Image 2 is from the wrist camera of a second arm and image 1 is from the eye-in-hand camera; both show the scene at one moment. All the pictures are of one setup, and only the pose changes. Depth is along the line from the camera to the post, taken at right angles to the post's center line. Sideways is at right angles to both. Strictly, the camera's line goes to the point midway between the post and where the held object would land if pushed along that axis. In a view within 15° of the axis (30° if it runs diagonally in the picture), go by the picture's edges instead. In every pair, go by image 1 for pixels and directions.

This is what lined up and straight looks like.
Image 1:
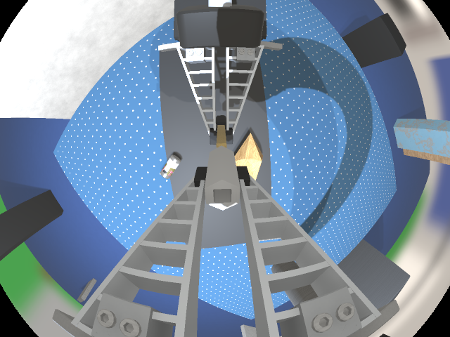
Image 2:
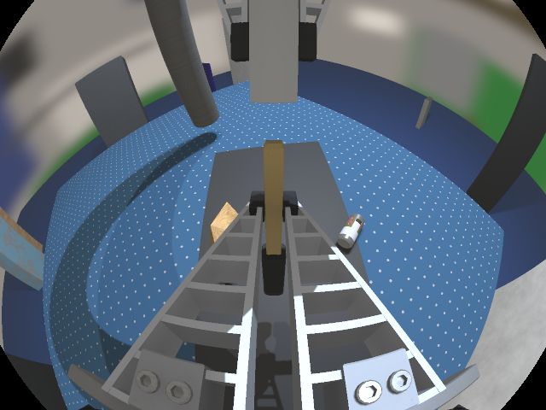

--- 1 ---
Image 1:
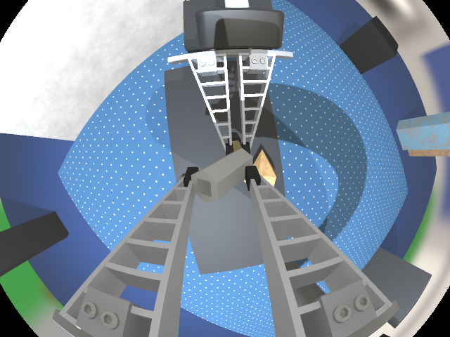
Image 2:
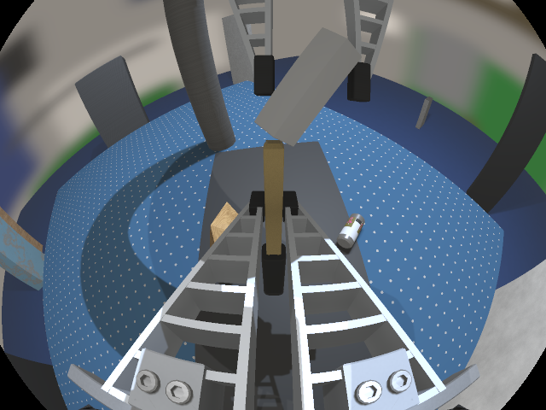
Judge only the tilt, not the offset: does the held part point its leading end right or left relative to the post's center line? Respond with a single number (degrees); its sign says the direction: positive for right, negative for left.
32
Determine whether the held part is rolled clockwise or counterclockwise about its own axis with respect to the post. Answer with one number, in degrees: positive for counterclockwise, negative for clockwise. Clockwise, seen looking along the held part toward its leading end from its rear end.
-4
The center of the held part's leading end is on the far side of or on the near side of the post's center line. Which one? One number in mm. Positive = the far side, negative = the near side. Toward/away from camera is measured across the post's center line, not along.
-4
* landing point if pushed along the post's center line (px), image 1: (241, 158)

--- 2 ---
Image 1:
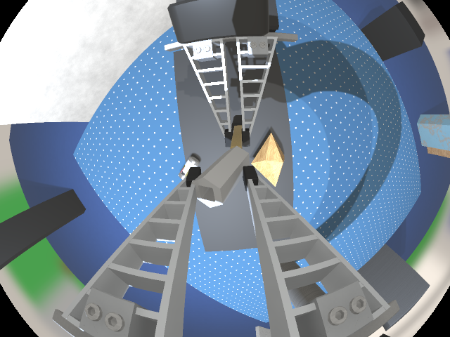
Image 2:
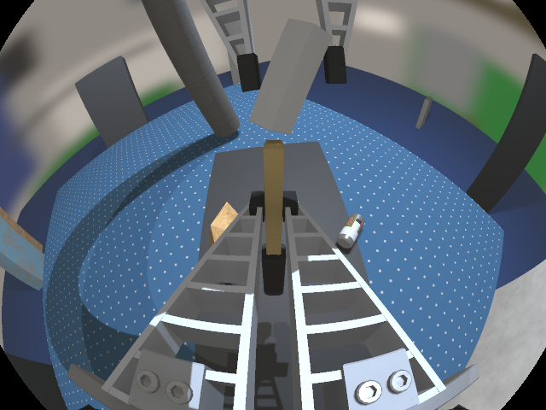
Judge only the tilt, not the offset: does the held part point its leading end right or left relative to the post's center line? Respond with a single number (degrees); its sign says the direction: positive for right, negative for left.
20
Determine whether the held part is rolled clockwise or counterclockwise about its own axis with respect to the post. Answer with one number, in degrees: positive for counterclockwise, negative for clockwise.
3
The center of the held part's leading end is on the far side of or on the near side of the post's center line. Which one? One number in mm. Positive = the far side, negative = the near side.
2
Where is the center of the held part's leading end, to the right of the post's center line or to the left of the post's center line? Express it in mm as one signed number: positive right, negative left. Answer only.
2
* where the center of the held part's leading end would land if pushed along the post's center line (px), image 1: (238, 154)

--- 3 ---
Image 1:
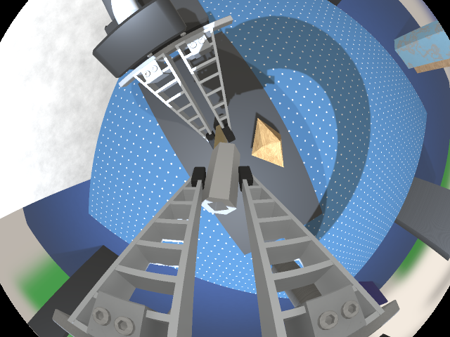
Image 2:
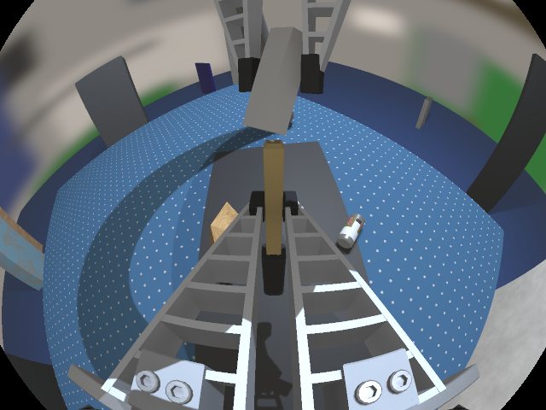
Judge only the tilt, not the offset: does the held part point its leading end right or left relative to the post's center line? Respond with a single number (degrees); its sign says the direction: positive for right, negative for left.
8
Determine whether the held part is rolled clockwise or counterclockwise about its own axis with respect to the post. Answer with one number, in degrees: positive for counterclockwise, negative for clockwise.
-1
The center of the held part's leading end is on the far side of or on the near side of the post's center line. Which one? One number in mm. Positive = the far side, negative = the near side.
-1
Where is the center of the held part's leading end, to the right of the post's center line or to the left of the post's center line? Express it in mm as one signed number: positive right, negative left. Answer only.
4
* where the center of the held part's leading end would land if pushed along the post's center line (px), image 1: (226, 149)
